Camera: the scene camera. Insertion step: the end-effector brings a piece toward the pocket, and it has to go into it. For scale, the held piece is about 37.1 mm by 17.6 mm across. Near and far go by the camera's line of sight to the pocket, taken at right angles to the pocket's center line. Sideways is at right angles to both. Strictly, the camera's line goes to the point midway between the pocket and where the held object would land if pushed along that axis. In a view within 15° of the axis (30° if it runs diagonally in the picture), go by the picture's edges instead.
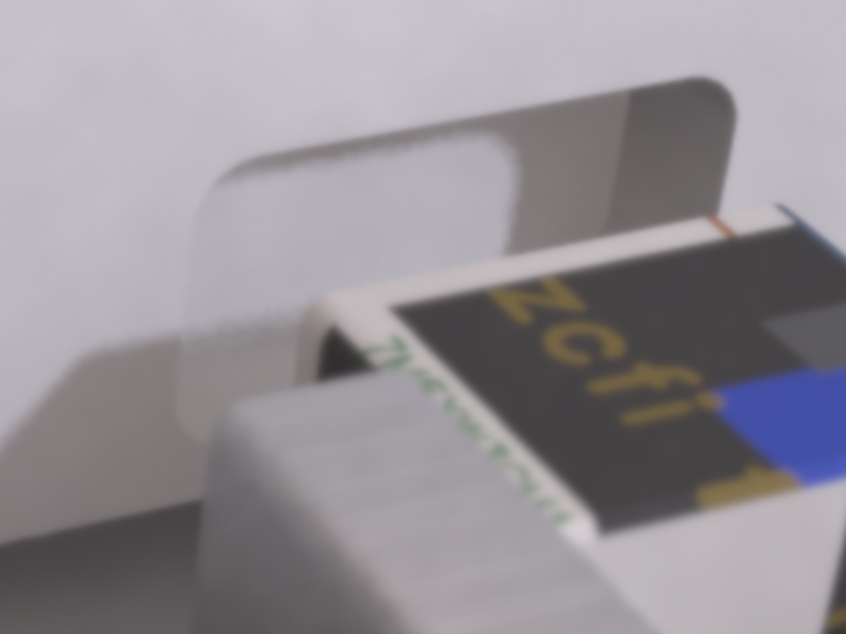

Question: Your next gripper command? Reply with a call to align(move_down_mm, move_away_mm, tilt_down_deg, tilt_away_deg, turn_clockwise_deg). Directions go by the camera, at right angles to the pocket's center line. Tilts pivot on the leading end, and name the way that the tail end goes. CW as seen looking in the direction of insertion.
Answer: align(-1.1, 1.0, 0, 0, 0)
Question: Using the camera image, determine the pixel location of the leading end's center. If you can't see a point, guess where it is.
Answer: [532, 354]
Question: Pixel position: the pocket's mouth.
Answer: [459, 262]
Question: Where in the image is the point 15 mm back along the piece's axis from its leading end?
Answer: [659, 477]
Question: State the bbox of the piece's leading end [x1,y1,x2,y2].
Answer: [285, 207, 775, 503]
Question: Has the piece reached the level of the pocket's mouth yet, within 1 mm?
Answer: no
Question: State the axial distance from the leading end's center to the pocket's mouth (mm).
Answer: 12
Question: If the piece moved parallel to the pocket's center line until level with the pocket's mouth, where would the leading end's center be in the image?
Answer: [441, 265]
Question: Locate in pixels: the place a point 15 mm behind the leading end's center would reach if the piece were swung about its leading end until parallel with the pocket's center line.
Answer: [658, 478]
